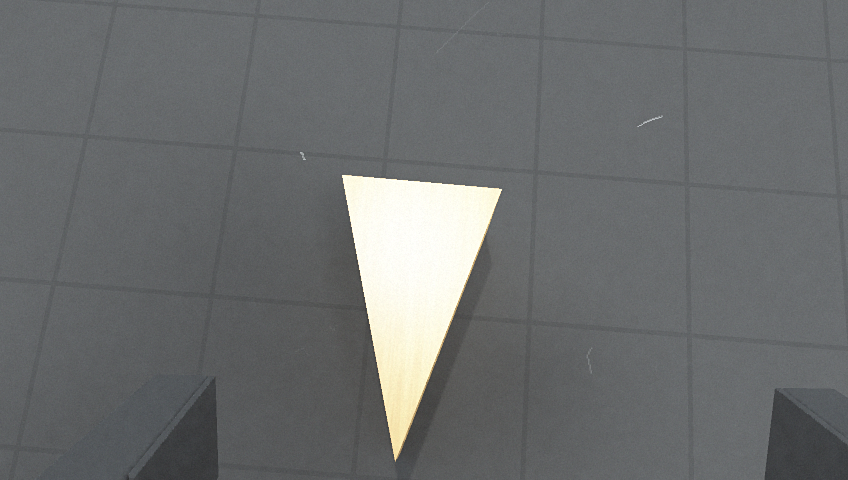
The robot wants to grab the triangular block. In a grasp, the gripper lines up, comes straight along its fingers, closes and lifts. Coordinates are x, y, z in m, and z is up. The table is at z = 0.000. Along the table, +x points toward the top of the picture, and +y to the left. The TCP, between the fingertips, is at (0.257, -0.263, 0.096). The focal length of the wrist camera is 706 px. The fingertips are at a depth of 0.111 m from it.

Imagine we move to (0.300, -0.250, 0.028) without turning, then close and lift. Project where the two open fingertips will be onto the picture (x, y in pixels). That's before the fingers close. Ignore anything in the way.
(250, 259) and (576, 266)

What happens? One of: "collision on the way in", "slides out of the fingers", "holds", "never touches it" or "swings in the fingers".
holds

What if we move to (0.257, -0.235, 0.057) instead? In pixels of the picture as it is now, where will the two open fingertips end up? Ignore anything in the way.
(135, 426) and (547, 435)

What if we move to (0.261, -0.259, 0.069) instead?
(237, 406) and (681, 415)

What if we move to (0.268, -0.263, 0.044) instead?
(282, 377) and (654, 385)

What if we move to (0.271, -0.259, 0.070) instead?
(237, 355) and (677, 365)
